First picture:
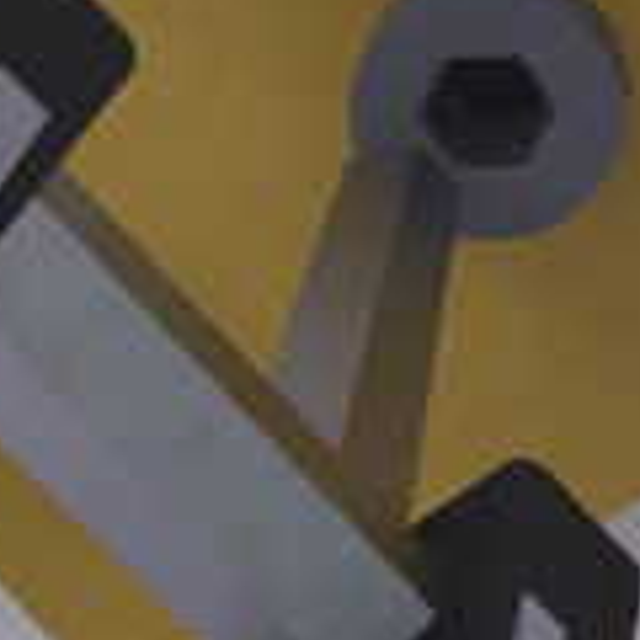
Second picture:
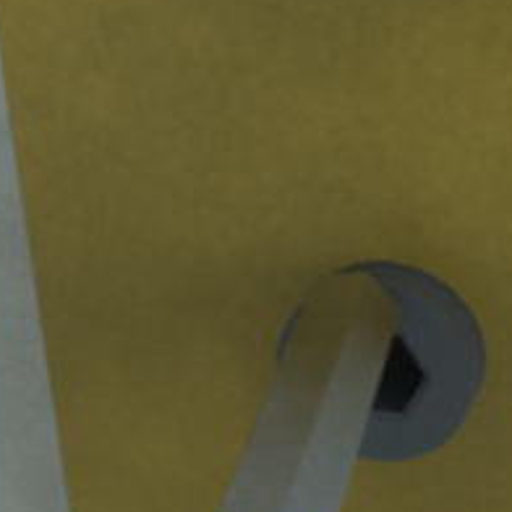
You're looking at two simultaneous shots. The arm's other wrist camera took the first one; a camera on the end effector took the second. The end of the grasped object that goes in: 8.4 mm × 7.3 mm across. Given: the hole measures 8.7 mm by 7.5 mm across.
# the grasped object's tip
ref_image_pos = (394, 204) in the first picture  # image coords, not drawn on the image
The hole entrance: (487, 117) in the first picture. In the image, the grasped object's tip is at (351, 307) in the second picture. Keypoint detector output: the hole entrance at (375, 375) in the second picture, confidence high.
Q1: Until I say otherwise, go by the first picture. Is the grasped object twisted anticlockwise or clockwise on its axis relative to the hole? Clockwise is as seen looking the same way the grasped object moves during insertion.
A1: Anticlockwise
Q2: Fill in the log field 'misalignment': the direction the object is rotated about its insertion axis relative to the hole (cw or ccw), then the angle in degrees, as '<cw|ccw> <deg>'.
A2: ccw 6
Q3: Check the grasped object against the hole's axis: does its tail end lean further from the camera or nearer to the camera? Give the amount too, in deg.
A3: Nearer, 10°
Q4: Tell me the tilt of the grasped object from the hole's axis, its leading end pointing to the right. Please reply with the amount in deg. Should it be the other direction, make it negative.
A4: -1
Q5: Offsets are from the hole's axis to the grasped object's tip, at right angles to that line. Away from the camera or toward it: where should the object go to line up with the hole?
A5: Toward it
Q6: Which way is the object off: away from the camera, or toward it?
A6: away
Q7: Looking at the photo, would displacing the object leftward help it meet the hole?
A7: No
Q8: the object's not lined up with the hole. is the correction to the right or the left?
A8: to the right
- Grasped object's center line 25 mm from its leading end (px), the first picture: (357, 340)
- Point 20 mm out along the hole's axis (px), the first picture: (450, 259)
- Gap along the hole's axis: 2.5 mm
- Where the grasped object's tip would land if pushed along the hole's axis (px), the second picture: (359, 296)
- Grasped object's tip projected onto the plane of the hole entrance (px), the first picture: (400, 188)
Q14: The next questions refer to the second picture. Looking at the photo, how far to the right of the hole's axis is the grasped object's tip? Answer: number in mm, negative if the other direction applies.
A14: -0.3
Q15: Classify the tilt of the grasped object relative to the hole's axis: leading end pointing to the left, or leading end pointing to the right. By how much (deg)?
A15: Left, 4°
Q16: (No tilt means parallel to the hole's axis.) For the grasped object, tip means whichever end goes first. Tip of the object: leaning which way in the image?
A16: Left
